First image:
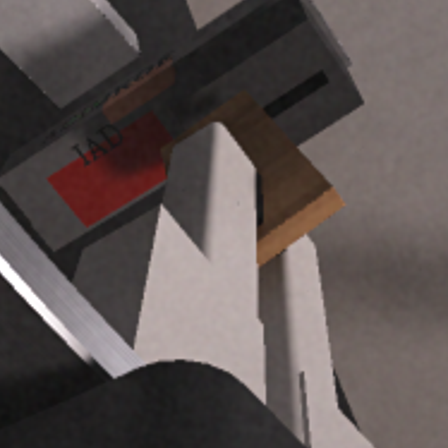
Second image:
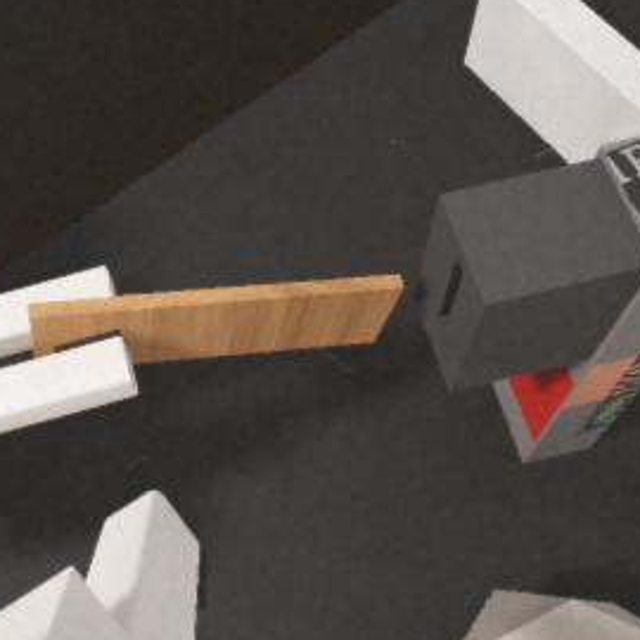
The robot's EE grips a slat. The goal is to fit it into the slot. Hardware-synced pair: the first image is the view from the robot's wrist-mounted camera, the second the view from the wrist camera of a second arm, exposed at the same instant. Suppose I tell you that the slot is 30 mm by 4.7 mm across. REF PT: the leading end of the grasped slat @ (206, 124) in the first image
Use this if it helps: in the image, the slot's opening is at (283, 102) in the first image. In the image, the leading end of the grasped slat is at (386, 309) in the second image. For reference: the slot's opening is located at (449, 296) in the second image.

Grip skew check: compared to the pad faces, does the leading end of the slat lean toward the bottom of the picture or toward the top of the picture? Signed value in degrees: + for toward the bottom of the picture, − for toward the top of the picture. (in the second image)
4
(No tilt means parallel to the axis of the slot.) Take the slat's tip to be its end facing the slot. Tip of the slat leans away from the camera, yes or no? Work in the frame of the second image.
Yes
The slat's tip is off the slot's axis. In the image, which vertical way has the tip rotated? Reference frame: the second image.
Down
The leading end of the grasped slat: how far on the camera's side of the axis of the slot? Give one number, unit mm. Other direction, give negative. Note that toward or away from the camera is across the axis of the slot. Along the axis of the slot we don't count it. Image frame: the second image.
-23.1
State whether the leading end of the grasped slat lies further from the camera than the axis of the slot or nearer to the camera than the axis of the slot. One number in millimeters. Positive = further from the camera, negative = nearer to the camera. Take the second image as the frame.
23.1
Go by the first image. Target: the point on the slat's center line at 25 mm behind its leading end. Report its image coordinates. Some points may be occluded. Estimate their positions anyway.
(217, 145)
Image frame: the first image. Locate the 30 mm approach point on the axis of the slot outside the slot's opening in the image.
(292, 141)
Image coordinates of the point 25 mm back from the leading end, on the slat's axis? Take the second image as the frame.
(301, 317)
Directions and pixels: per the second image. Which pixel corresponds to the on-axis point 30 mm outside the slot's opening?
(336, 323)
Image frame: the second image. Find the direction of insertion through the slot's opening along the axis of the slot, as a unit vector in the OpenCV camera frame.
[0.97, -0.23, 0.03]
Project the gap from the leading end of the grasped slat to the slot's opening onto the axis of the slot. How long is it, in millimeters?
11.2 mm
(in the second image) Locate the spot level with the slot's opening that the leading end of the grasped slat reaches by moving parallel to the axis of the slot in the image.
(425, 300)
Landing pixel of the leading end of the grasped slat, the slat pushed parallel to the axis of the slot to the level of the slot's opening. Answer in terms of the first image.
(207, 111)
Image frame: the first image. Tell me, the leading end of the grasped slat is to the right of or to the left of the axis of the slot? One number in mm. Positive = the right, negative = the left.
-23.1
